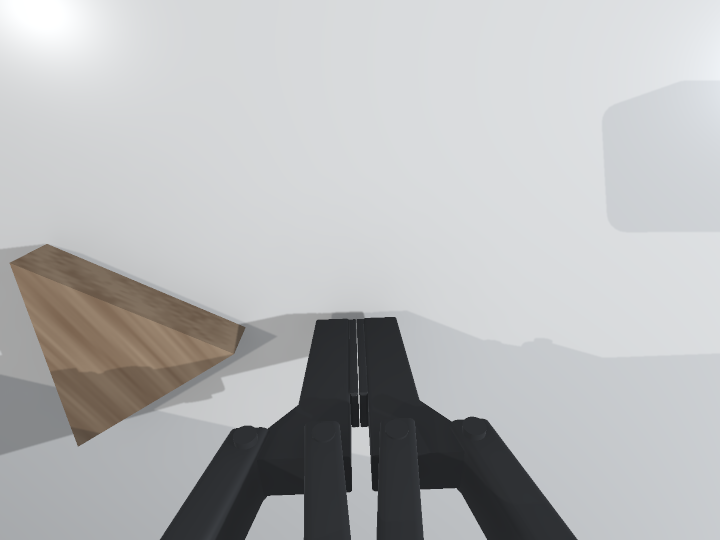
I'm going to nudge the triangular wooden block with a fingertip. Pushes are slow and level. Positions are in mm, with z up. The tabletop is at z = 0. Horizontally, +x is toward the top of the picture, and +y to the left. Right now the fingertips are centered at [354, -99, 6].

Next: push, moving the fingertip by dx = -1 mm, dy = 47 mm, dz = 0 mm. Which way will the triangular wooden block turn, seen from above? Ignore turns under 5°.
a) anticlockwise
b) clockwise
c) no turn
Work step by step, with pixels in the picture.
The push goes from [356, 333] to [192, 339].
In the picture, it goes mostly left.
The center of mass is at [122, 345].
The push's line passes through the center of mass.
Pushing left, through the center of mass, slides it with almost no turn.
Answer: c
